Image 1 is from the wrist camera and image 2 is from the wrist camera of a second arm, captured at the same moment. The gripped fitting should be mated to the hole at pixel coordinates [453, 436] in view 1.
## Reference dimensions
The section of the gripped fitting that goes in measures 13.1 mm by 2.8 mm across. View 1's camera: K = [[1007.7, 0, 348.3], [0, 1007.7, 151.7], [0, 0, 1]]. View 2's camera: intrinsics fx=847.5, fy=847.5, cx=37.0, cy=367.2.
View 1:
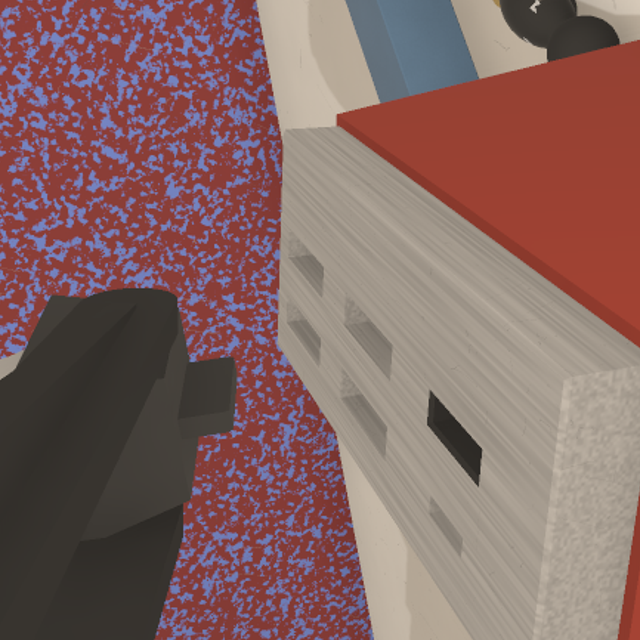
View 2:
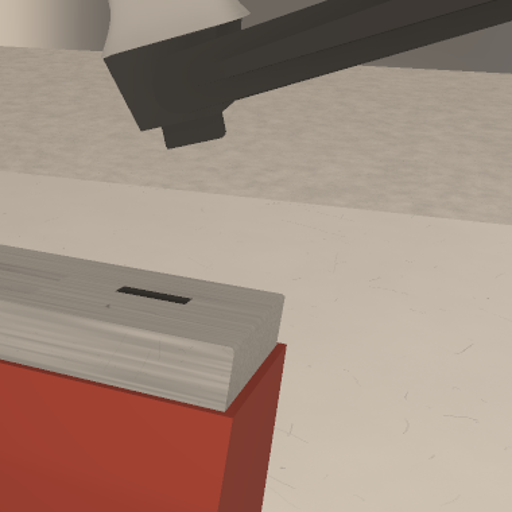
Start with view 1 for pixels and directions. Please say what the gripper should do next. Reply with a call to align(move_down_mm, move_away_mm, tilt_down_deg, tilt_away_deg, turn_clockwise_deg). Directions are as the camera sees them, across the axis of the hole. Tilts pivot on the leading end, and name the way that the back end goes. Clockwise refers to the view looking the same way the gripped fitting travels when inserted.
align(10.3, 8.5, 1, -20, 0)
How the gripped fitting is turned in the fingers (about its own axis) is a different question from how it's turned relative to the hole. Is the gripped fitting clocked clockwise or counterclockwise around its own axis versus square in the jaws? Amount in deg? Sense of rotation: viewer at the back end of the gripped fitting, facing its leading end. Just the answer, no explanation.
clockwise, 9.5 degrees
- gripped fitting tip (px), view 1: [233, 391]
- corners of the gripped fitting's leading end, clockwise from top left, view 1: [234, 357], [237, 375], [233, 429], [229, 410]
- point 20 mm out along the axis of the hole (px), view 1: [319, 460]
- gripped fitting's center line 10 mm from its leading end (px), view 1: [154, 404]
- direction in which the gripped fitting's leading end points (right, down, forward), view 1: [0.99, -0.15, 0.02]
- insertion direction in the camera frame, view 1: [0.93, -0.06, 0.36]
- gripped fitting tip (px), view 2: [196, 142]
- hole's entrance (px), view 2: [153, 295]
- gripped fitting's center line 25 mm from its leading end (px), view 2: [171, 25]
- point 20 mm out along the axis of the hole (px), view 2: [164, 204]
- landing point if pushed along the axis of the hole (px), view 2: [177, 284]
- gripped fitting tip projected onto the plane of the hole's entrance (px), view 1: [465, 356]
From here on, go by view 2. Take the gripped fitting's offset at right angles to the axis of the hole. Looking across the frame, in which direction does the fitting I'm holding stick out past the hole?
To the right.
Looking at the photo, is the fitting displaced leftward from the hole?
No
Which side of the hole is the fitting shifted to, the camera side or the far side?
The far side, 12 mm.
